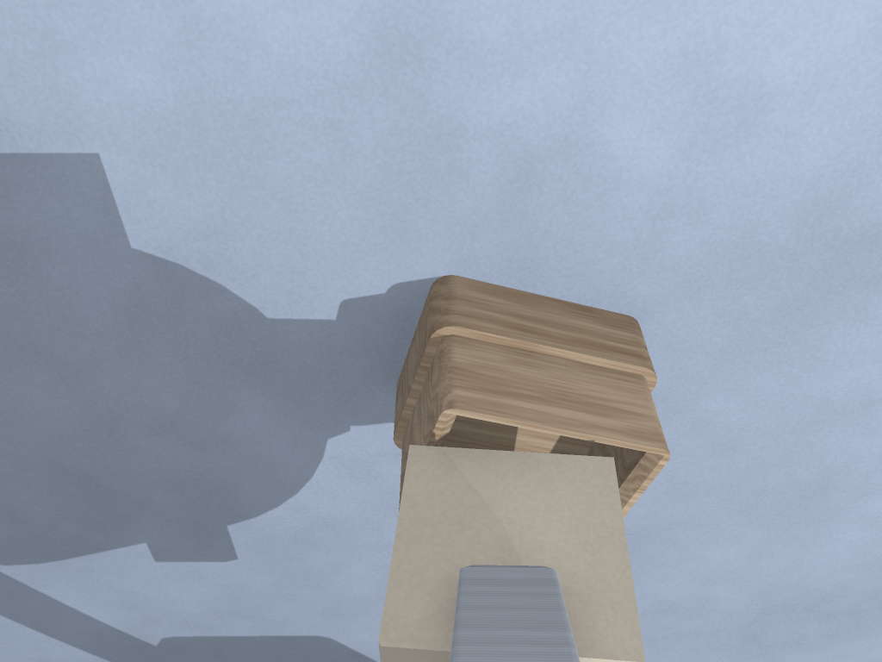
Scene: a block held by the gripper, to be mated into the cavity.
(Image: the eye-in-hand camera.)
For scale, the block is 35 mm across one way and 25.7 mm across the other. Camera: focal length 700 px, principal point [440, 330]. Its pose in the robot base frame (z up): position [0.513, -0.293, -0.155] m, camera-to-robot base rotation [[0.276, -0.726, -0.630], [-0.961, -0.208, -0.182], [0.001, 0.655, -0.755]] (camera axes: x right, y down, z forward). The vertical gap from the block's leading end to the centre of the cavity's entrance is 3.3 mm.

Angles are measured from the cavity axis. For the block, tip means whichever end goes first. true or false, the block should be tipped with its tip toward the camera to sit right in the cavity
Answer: true

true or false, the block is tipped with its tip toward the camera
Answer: false

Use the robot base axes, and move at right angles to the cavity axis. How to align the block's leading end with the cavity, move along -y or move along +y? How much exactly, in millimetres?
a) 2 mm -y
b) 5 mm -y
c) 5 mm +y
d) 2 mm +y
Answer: b

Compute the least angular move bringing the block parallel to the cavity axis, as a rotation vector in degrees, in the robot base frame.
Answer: [6, -2, 0]

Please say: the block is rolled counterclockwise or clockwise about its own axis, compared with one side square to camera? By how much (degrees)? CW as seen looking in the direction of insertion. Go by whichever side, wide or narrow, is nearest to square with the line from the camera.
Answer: Clockwise, 3 degrees

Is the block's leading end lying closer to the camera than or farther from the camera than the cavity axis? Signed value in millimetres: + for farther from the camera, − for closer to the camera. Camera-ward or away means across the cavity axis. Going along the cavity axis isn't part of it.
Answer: -2

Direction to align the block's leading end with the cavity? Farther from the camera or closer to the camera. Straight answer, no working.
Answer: Farther

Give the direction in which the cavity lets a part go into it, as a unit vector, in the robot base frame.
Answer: [0.00, 0.00, -1.00]

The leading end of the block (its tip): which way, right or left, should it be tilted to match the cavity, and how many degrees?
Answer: Left, 4°

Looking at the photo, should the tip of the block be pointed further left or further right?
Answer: It should be pointed further left.

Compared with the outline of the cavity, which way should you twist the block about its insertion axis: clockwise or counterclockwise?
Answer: Twist it clockwise.

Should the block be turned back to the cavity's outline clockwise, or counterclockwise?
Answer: clockwise

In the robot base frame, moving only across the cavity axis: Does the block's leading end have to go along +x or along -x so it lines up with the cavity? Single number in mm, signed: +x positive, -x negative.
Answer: 0

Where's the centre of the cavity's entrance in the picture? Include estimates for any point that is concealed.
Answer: [528, 487]

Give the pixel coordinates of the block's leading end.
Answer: [506, 498]

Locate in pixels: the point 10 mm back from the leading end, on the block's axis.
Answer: [506, 544]

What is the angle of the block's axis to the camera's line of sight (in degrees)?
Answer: 50 degrees

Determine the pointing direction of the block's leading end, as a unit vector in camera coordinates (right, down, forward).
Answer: [0.08, -0.60, 0.79]

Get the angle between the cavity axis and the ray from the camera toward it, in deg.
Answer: 54 degrees

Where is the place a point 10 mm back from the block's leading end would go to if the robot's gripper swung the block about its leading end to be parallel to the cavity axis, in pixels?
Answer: [510, 546]

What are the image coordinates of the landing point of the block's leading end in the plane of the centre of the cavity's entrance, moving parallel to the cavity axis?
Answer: [505, 483]

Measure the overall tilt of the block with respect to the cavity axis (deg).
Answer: 6 degrees
